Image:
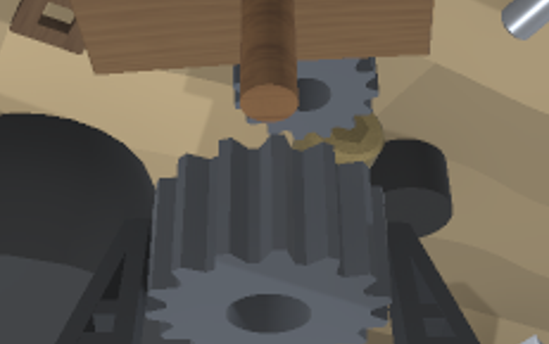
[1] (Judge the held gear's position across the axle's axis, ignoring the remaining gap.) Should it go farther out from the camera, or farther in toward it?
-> Farther in toward the camera, 1.0 mm.
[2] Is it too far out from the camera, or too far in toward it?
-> Too far out from the camera, 1.0 mm.
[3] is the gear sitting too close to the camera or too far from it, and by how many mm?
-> too far from the camera, 1.0 mm
